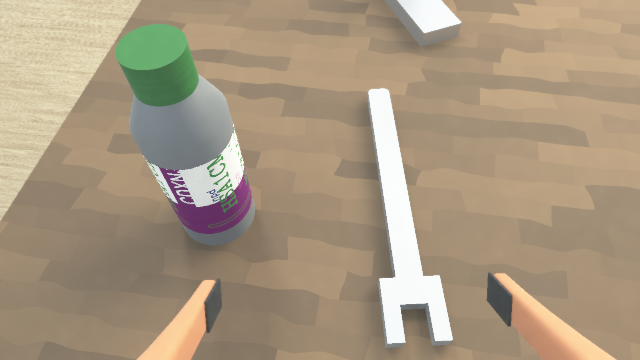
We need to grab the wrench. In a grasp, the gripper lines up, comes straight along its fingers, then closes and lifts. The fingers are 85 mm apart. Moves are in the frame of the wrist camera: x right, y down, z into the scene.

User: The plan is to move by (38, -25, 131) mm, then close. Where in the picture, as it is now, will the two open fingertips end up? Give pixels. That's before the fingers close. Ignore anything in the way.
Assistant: (330, 197) and (469, 194)

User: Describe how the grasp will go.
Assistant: The fingers miss it, and close on air.

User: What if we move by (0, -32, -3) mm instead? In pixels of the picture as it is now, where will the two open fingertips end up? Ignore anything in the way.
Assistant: (219, 192) and (490, 186)

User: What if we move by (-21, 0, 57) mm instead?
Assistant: (202, 260) and (392, 256)

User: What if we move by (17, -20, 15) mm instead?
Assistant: (279, 224) and (519, 218)

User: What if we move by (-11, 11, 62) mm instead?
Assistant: (227, 281) and (412, 277)
